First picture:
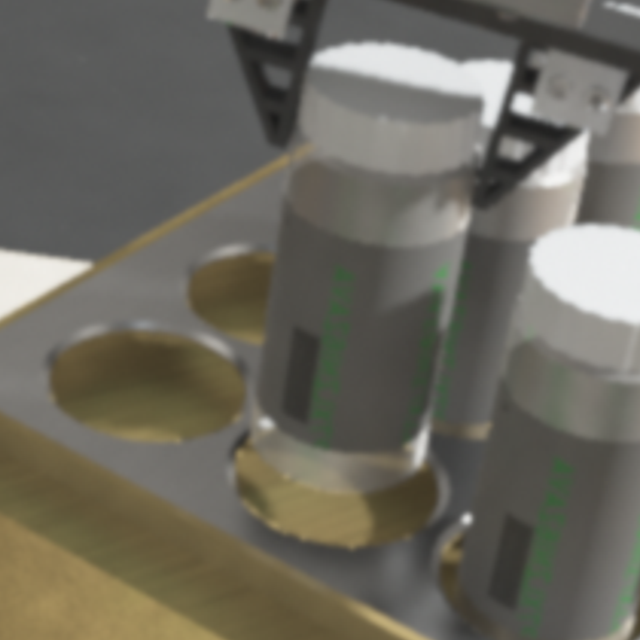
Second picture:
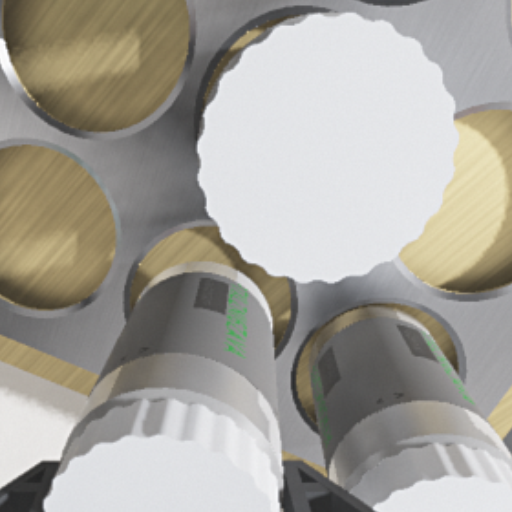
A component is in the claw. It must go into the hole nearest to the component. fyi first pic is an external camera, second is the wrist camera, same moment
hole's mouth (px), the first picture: (338, 474)
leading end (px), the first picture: (336, 445)
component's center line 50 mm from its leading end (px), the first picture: (365, 270)
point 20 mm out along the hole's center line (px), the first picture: (349, 408)
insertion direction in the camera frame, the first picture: [-0.13, 0.86, 0.49]
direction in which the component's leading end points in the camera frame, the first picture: [-0.13, 0.86, 0.49]
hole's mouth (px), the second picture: (209, 308)
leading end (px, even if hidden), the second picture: (202, 327)
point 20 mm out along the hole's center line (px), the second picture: (205, 331)
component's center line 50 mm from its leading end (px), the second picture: (186, 403)
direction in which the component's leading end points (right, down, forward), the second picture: [0.10, -0.44, 0.89]
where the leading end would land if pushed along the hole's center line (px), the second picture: (204, 315)
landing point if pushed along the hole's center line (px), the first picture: (330, 479)
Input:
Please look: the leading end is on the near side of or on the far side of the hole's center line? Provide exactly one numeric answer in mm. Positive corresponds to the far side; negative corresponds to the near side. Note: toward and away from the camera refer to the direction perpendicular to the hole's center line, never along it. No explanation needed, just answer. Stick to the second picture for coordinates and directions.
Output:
2.8
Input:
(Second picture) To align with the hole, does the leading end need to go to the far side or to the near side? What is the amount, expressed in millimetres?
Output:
near side, 2.8 mm
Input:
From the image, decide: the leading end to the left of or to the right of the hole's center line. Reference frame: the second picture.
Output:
left
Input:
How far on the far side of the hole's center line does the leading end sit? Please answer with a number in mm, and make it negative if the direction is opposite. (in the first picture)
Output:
-2.4
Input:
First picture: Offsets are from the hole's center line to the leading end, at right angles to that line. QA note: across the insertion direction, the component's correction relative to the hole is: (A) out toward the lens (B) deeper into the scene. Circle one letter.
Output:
B
